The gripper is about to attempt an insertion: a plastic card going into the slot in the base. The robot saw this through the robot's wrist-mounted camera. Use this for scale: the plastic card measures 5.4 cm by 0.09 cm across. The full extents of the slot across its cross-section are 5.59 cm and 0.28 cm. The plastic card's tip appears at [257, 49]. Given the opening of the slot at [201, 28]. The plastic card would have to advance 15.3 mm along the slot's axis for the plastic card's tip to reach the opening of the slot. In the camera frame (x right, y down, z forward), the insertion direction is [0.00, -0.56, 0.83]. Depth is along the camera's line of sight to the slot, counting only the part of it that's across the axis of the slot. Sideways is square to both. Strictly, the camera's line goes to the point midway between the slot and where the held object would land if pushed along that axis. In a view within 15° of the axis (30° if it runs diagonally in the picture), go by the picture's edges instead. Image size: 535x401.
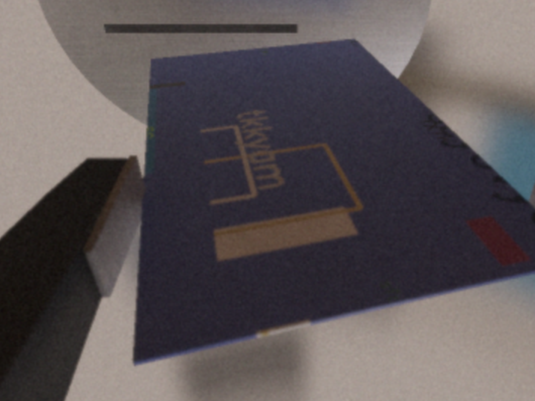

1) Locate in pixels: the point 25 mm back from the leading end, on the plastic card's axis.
[276, 87]

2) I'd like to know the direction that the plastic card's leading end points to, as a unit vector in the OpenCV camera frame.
[-0.25, -0.46, 0.85]

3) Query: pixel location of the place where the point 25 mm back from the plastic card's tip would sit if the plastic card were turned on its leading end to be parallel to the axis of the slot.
[247, 99]

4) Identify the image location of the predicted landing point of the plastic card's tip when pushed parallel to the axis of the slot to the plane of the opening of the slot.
[261, 26]

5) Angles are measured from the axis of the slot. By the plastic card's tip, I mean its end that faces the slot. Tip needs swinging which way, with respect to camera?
Toward the camera.

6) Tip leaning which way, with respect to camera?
Away from the camera.

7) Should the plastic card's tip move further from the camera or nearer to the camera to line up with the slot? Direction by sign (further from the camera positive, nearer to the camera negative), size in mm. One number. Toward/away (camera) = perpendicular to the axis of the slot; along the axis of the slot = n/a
7.0

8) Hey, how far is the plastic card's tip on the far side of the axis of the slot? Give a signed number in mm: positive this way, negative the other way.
-7.0

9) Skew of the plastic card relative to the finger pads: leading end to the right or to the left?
left

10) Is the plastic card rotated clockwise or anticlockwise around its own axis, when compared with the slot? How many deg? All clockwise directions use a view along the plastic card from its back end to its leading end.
0.0°
